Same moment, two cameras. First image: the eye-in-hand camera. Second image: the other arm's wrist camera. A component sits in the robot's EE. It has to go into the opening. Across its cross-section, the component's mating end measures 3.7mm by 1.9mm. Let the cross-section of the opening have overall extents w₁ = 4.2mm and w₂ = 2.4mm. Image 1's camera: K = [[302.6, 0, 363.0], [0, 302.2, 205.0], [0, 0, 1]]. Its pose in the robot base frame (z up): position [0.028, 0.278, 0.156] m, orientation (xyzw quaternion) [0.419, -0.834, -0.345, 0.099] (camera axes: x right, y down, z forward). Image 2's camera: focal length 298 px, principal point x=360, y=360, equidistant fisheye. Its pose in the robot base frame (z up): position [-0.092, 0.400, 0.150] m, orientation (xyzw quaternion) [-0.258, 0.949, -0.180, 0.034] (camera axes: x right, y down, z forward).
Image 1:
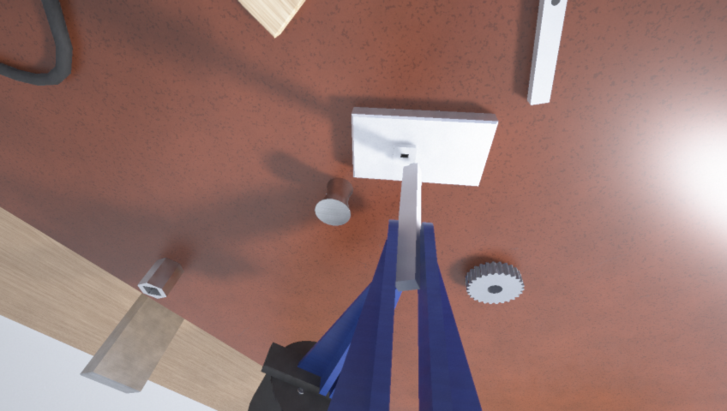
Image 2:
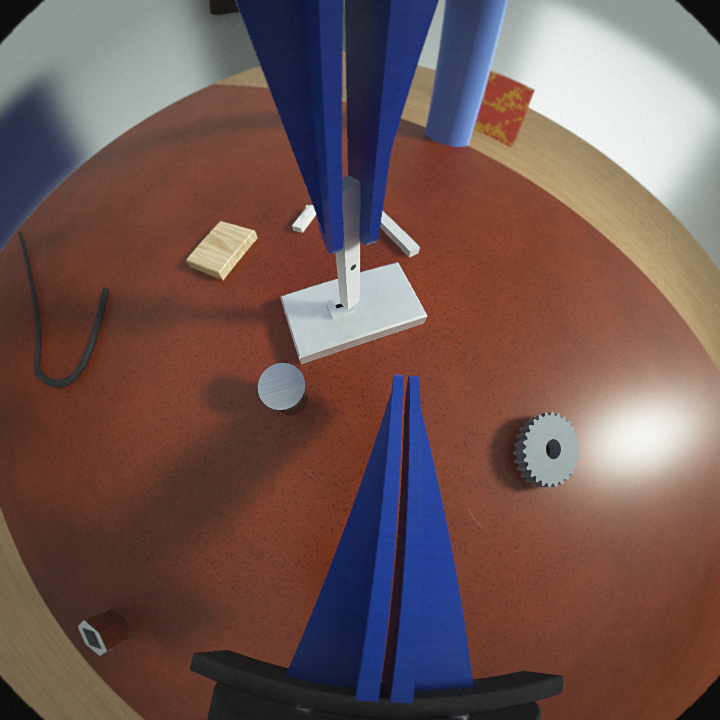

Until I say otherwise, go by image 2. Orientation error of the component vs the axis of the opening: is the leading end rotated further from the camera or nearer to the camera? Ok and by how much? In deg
0°

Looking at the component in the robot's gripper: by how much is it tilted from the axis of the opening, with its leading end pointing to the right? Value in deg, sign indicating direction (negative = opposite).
1

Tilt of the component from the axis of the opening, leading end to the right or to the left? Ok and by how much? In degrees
right, 1°

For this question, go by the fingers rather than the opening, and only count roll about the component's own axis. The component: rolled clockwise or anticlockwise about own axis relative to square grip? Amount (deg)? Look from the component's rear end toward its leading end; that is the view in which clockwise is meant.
Unclear from this view: somewhere between 4° anticlockwise and 43° anticlockwise. I'd look again from closer, or from another side.

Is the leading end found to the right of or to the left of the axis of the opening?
right

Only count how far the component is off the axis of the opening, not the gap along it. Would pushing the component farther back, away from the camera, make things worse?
No

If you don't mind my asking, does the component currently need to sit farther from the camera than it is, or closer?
farther

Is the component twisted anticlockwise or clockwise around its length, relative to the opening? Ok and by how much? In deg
Unclear from this view: probably between 4° clockwise and 35° anticlockwise. A closer look or another angle would help.

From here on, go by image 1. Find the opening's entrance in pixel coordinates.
x=404, y=155

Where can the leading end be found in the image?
x=412, y=163

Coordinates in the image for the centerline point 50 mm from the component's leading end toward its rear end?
x=409, y=228

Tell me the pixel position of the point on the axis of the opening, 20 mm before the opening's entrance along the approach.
x=403, y=177

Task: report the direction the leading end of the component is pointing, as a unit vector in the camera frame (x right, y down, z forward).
[0.15, -0.65, 0.74]

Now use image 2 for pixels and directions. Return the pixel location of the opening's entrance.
x=339, y=305

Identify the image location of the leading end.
x=350, y=306

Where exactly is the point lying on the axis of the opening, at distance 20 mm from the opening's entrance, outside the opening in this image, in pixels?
x=338, y=284

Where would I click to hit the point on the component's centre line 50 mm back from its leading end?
x=347, y=241

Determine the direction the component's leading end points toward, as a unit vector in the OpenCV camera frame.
[-0.01, 0.35, 0.94]

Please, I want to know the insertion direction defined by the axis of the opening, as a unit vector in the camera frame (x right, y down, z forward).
[-0.03, 0.36, 0.93]

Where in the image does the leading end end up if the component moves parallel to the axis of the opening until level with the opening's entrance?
x=350, y=308

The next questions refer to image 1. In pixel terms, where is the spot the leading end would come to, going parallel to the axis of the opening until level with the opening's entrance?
x=412, y=162
